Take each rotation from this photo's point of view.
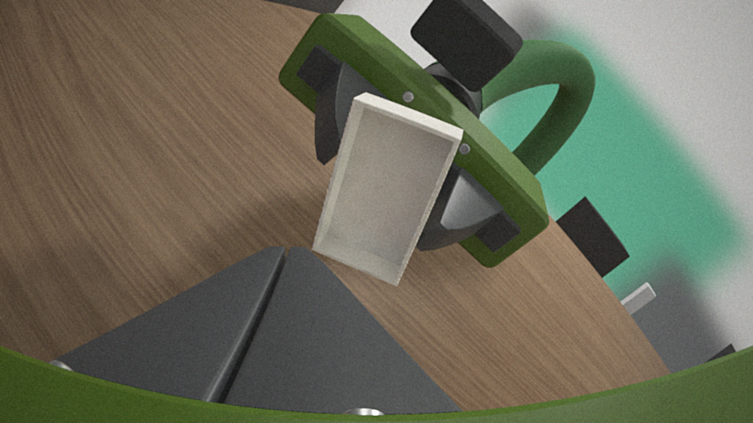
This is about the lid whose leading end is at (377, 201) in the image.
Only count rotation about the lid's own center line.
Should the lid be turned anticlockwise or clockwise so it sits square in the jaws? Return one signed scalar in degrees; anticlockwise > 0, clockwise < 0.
-21.9
